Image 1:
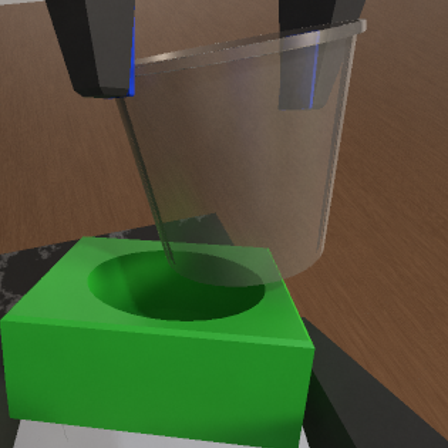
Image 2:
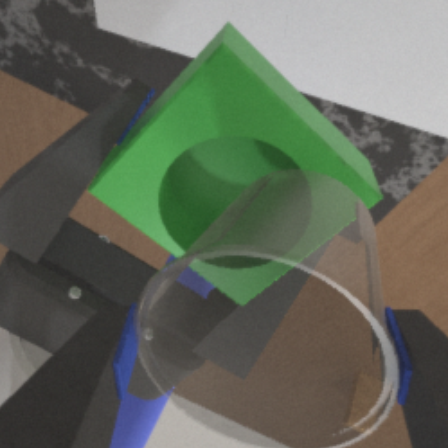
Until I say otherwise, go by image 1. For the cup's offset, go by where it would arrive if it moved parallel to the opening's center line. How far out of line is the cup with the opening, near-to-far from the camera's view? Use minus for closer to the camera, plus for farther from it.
+11 mm

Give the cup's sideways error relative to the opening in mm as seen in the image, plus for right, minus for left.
+17 mm

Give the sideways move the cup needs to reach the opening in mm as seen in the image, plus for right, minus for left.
-17 mm

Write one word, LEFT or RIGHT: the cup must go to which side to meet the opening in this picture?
LEFT

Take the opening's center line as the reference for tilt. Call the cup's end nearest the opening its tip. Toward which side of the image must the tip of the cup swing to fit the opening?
Left

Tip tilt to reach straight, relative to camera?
10° toward the camera.

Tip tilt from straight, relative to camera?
10° away from the camera.
